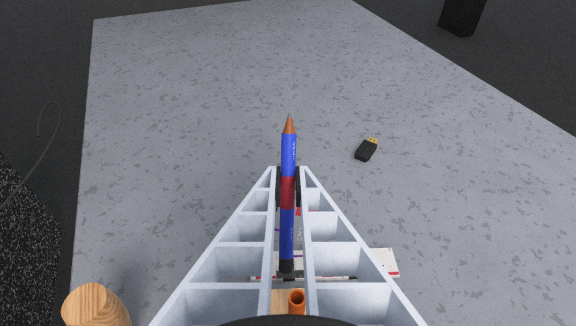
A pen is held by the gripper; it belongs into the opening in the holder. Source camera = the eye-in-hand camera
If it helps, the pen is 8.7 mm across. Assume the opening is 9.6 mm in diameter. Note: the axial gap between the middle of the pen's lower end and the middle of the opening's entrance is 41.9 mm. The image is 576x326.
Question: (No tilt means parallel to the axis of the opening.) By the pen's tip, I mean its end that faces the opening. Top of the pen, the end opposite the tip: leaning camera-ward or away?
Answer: Away
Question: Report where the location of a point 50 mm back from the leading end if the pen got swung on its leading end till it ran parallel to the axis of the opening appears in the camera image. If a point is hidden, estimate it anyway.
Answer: [285, 223]
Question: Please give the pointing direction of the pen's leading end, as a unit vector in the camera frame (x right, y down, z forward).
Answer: [-0.03, 0.98, 0.18]
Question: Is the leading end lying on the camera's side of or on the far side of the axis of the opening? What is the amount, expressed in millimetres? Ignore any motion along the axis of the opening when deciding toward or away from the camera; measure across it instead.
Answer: camera's side, 2.0 mm
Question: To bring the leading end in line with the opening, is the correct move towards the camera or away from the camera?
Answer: away
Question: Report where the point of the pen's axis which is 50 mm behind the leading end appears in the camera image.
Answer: [287, 193]
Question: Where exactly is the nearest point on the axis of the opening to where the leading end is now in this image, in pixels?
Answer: [298, 268]
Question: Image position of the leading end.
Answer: [285, 271]
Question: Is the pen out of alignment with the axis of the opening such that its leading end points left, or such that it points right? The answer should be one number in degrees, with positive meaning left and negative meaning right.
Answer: 0
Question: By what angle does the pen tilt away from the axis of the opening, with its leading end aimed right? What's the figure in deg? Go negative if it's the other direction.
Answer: 0
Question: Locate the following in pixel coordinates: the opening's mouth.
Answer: [297, 297]
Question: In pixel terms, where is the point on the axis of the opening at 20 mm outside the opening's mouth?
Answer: [298, 284]
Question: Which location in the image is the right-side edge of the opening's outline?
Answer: [303, 298]
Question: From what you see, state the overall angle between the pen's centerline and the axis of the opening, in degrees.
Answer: 33°
